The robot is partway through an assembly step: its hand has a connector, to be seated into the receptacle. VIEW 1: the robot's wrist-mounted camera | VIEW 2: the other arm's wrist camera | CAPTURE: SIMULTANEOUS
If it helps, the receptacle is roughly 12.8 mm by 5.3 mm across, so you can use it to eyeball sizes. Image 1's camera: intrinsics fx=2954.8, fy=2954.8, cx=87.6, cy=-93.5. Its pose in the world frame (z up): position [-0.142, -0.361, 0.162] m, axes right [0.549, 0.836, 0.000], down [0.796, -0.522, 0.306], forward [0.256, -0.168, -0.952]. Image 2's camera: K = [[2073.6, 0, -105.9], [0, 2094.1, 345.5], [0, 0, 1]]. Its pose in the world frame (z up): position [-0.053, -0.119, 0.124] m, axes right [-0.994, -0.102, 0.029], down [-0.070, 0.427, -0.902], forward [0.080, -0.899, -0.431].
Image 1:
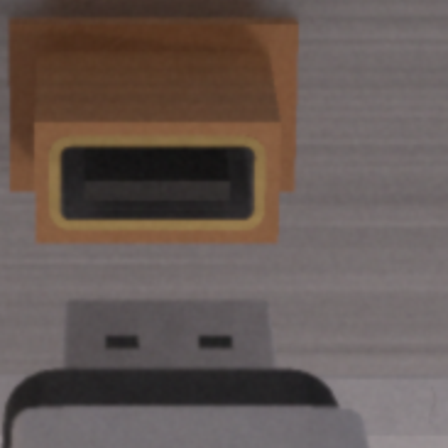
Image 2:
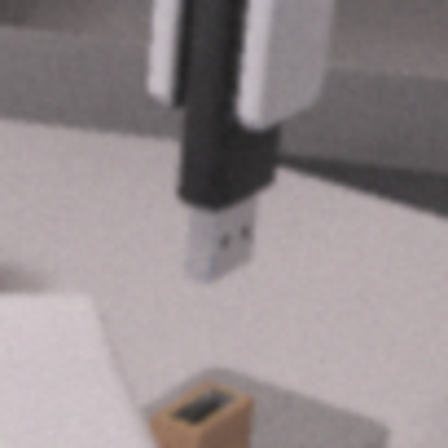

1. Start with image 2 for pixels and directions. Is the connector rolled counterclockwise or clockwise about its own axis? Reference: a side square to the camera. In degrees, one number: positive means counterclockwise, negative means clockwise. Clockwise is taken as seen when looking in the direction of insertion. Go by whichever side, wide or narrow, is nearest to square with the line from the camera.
-29
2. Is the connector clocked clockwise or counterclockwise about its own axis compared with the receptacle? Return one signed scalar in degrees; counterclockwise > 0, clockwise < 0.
0
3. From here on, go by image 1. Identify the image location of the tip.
(165, 333)
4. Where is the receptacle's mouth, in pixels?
(157, 183)
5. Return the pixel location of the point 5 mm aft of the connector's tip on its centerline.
(168, 372)
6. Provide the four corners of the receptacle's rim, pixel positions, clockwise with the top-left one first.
(59, 145), (255, 145), (254, 220), (59, 220)
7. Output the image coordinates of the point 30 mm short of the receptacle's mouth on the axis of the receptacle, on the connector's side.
(169, 395)
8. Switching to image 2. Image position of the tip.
(217, 269)
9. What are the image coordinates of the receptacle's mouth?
(203, 406)
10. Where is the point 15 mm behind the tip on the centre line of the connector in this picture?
(228, 171)
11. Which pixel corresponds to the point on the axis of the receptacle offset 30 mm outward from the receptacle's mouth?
(223, 219)
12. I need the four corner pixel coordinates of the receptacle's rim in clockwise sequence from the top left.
(165, 416), (210, 387), (240, 397), (196, 427)
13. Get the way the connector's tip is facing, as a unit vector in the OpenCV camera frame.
[-0.03, 0.90, 0.43]
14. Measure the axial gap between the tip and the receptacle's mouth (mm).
22.2 mm
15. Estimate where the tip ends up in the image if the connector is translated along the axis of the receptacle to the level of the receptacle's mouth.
(203, 406)
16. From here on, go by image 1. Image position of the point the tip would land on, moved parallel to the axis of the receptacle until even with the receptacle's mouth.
(157, 183)
